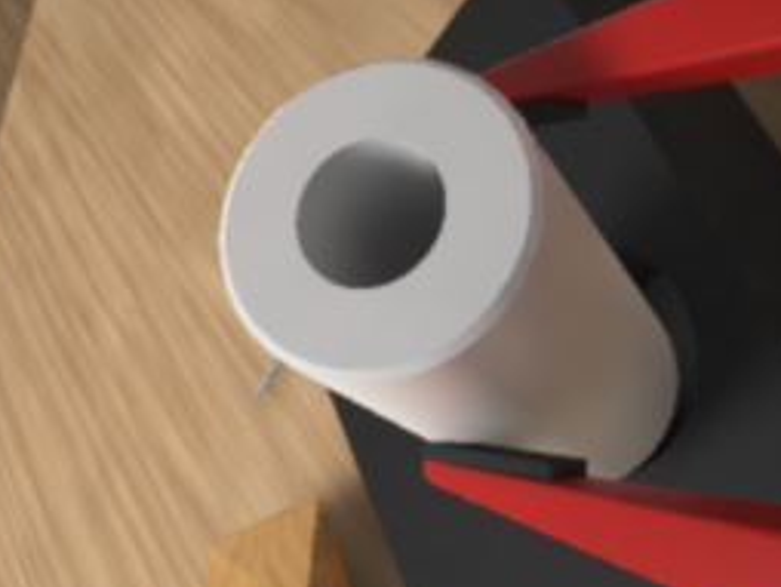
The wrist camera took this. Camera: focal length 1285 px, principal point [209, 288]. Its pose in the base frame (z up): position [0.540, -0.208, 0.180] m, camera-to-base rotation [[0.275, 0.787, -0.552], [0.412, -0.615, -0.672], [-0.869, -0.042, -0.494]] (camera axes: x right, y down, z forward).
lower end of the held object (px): [559, 381]
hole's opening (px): [602, 361]
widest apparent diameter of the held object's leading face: 228 px
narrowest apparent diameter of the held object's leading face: 218 px
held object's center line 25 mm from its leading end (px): [514, 341]
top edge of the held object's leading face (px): [564, 274]
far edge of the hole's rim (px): [521, 360]
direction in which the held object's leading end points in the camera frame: [0.46, 0.27, 0.84]
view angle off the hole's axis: 43°
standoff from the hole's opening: 11.2 mm
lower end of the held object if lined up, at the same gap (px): [548, 360]
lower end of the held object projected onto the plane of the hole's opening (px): [613, 382]
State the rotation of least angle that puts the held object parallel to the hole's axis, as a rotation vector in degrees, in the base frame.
[33, -8, 0]
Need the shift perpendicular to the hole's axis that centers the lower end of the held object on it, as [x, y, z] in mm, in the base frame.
[-3.9, 0.0, 0.0]
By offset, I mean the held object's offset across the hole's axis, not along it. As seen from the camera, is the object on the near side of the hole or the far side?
near
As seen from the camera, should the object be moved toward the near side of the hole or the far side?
far
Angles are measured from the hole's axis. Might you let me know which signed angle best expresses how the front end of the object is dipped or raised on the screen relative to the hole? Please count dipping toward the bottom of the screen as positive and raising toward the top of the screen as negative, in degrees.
+12°
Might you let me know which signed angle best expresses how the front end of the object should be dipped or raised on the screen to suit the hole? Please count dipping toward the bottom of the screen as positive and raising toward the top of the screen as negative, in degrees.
-12°
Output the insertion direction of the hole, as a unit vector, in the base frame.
[0.00, 0.00, -1.00]
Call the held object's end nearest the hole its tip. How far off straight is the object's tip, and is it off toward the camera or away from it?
32°, away from the camera
